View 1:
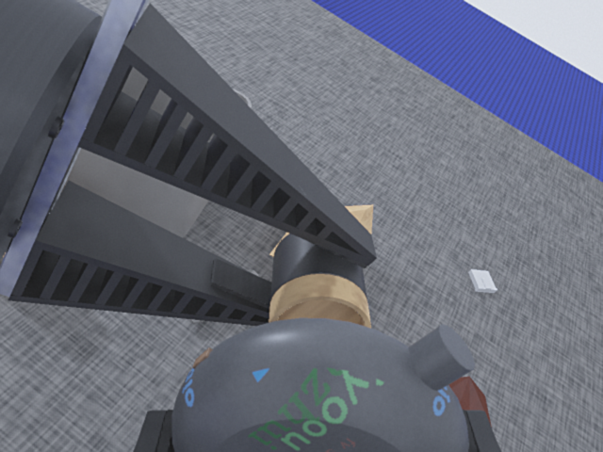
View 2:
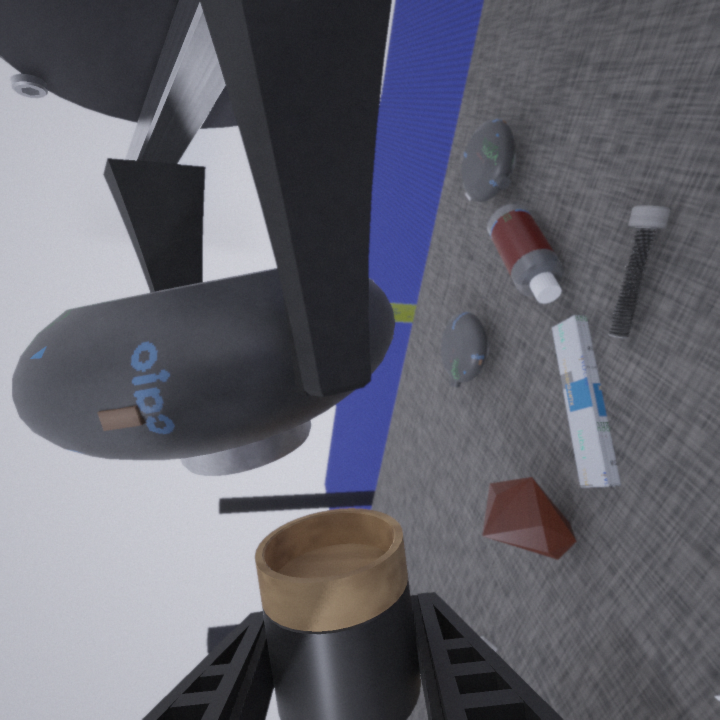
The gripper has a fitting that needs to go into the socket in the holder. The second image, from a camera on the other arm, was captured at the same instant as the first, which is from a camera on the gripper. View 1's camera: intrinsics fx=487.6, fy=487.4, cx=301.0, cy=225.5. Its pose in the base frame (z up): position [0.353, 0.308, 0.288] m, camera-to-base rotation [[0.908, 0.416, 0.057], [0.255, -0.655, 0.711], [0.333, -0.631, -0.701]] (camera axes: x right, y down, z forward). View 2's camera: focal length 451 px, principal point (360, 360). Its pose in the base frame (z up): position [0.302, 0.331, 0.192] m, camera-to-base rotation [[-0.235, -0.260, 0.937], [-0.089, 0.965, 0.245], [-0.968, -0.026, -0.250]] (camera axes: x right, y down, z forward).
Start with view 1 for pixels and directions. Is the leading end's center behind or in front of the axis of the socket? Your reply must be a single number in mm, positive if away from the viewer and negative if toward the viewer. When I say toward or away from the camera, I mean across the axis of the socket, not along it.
-13.2

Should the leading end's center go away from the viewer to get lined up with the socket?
Yes

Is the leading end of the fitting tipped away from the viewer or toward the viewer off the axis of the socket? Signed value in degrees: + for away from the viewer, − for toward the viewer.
8

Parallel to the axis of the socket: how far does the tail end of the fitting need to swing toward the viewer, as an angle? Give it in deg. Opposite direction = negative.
-8
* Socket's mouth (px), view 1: (319, 332)
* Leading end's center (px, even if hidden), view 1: (321, 372)
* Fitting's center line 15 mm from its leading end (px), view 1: (317, 427)
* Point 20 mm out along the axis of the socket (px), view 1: (322, 394)
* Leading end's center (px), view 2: (249, 444)
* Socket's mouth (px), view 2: (329, 539)
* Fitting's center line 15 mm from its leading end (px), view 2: (227, 363)
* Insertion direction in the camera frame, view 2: [0.13, 0.99, 0.08]
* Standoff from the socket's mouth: 22.8 mm
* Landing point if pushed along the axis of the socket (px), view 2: (267, 567)
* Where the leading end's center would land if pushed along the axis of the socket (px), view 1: (319, 299)

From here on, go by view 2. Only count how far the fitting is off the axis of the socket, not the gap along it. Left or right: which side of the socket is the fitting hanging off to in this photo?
left

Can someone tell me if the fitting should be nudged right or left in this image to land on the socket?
It should be nudged right.

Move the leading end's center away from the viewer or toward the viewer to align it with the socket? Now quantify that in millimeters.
5.5 mm away

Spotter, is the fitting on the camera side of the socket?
Yes
